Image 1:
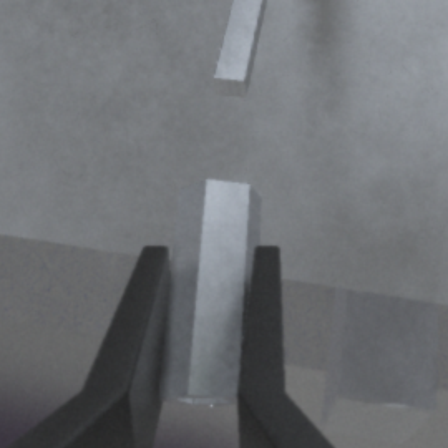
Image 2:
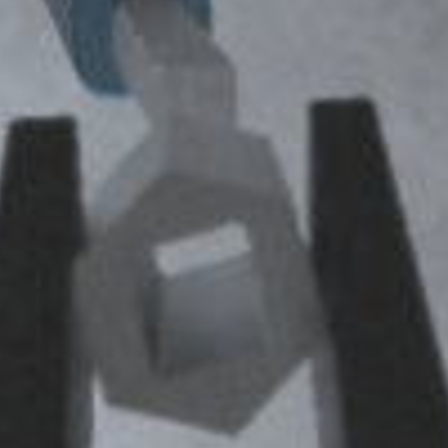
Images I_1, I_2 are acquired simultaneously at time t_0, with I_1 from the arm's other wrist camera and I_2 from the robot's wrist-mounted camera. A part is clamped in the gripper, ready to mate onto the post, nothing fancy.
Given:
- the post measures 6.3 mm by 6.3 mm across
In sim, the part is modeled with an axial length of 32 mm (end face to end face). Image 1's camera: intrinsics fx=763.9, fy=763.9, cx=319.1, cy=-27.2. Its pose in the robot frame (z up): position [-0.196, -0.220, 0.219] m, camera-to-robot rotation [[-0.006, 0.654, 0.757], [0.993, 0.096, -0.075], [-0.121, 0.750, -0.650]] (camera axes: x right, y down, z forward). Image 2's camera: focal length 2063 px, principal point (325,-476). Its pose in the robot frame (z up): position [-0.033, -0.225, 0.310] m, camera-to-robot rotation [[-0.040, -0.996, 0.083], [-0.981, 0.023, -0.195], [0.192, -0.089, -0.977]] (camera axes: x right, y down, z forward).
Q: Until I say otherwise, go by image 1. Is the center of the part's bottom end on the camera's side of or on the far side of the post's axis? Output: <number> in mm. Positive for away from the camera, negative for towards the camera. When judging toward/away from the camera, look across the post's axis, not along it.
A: -3.6
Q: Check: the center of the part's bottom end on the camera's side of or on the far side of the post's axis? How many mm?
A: camera's side, 3.6 mm
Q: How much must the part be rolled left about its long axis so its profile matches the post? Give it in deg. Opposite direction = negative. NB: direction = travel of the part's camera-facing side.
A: -13
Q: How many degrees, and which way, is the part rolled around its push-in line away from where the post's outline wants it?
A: 13° counterclockwise.
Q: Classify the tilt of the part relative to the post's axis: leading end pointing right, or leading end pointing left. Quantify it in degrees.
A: left, 8°
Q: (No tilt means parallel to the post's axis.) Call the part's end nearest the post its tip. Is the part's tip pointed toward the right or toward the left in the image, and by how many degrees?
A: Toward the left, 8°
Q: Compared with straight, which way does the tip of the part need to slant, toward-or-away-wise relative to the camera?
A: Away from the camera
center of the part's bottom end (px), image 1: (221,192)
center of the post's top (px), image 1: (229,87)
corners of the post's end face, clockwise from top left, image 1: (212,77), (244,80), (246,98), (215,94)
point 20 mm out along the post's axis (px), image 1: (208,181)
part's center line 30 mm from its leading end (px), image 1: (206,385)
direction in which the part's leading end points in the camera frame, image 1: [0.00, -0.82, 0.58]
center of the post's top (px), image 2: (198,105)
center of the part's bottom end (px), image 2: (196,214)
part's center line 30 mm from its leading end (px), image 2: (199,294)
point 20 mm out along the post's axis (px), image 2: (235,157)
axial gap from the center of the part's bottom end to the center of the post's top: 23.1 mm
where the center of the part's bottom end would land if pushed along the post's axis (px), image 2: (158,146)
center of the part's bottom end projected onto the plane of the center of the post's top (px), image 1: (245,81)
